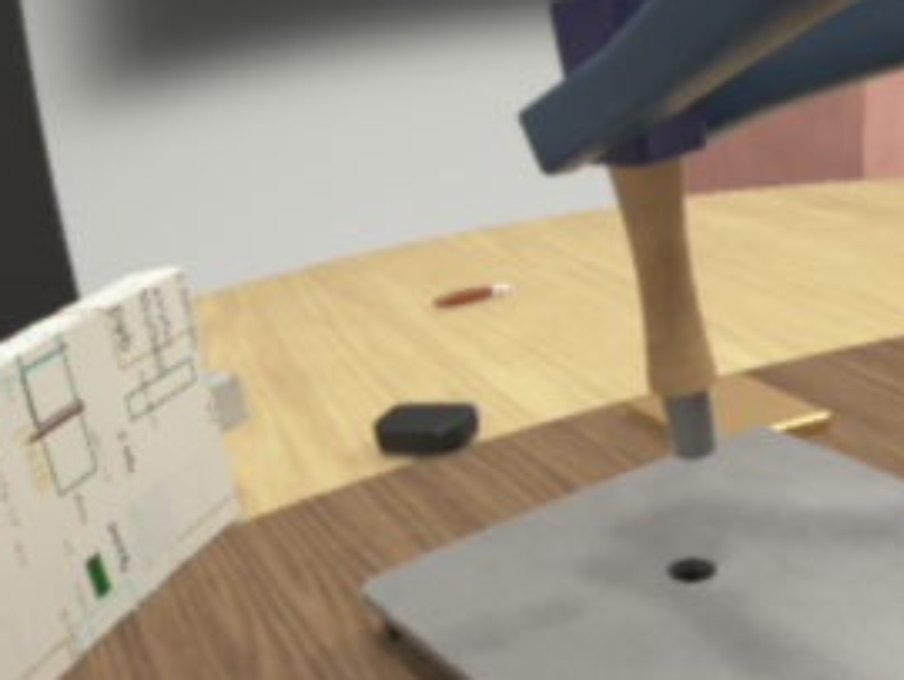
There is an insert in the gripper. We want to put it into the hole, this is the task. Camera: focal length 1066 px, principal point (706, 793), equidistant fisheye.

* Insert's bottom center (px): (694, 449)
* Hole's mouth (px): (691, 570)
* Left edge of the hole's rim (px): (667, 571)
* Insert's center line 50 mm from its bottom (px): (651, 198)
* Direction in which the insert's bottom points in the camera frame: [0.14, 0.69, 0.71]
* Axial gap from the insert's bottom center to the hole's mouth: 27 mm
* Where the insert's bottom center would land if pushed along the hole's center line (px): (698, 572)
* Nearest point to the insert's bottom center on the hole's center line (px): (687, 447)
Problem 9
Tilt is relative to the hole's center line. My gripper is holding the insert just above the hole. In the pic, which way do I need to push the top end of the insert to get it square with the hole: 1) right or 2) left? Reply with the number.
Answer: 1
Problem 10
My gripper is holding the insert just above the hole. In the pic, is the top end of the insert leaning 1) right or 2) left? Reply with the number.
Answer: 2
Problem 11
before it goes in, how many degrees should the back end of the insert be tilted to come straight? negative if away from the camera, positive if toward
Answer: -4°
